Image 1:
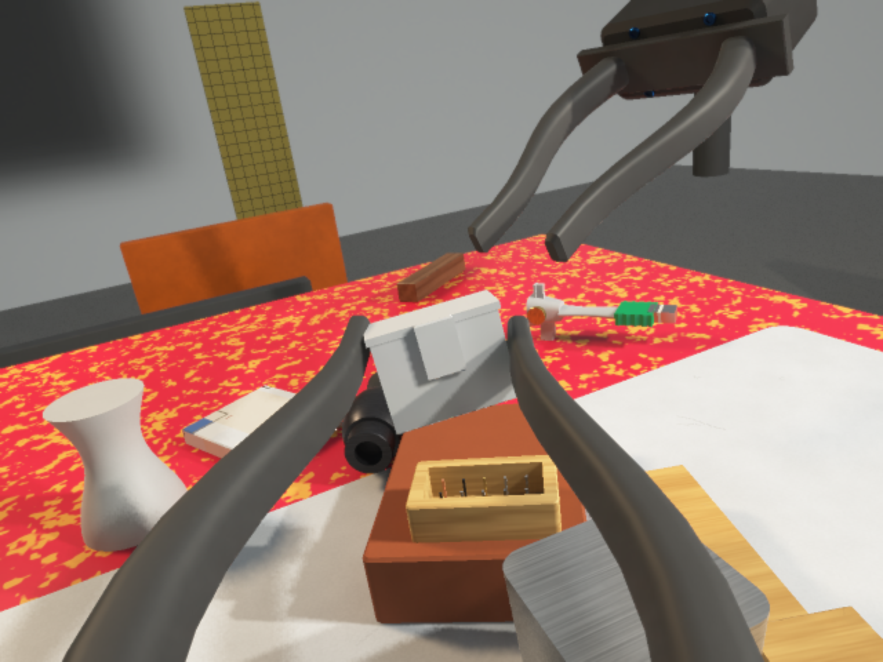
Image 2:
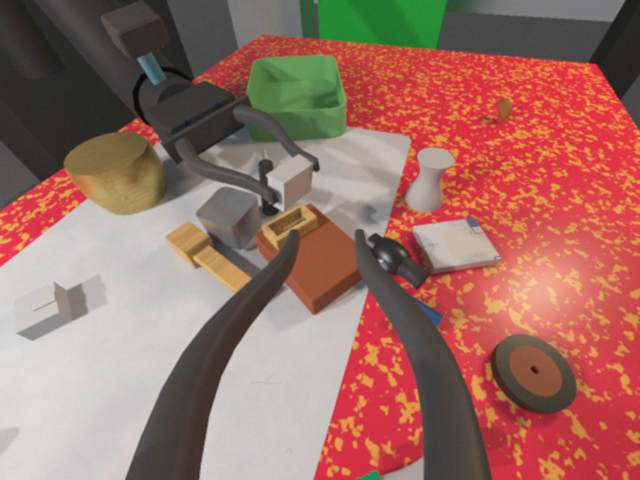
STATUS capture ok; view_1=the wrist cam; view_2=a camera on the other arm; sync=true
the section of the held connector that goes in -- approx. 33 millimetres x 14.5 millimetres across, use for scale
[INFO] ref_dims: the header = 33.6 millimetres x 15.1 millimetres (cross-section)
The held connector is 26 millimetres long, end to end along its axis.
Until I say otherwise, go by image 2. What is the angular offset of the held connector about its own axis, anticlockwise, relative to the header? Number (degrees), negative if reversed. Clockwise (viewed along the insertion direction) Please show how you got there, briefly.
Across its bottom, its midline runs from [283, 192] to [298, 201]
Matched to the header, that would run from [285, 191] to [296, 202]
So it's rolled about 16° anticlockwise
So: 16
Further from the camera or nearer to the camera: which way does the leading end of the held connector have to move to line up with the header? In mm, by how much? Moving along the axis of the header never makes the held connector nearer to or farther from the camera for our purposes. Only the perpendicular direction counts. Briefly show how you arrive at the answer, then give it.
Image 2: bottom at [290, 196], header at [289, 221]
Image 1: bottom at [454, 406], header at [482, 479]
Let g be the gap along the axis, d the offset away from image 2's camera, and s the offset to the right in image 2
s ≈ 4.4 mm
In image 2 it looks 18.4 mm out along the axis: 0.69 g + 0.72 d - 0.01 s = 18.4
In image 1 it looks 20.0 mm out along the axis: 0.82 g - 0.47 d + 0.33 s = 20.0
Solving: g = 24.1 mm, d = 2.5 mm
So: nearer, 2.5 mm
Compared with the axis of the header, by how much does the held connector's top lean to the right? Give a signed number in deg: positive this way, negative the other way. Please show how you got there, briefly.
Bottom at [290, 196]
20 mm back along its center line: [291, 175]
If it were straight, that would be at [287, 176]
The difference has a component of 4.1 px to the right
At about 1.39 px/mm, that's 4.1 / 1.39 = 2.9 mm
Its top leans asin(2.9 / 20) = 8° that way, so its bottom points to the left
So: 8
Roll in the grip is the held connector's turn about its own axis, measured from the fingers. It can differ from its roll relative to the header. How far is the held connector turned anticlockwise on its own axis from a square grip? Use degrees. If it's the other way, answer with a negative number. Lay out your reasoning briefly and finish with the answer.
Across its bottom, its midline runs from [283, 192] to [298, 201]
Square in the fingers, that would run from [284, 191] to [296, 201]
So it's rolled about 10° anticlockwise
So: 10
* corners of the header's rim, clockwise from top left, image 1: [427, 467], [542, 461], [544, 493], [420, 499]
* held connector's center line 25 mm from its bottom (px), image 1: [430, 319]
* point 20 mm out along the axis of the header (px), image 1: [474, 417]
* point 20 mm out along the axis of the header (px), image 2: [286, 203]
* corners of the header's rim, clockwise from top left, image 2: [267, 225], [300, 207], [311, 216], [277, 236]
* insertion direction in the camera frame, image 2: [0.02, 0.65, 0.76]
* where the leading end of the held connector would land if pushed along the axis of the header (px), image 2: [294, 218]
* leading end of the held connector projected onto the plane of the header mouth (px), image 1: [465, 481]
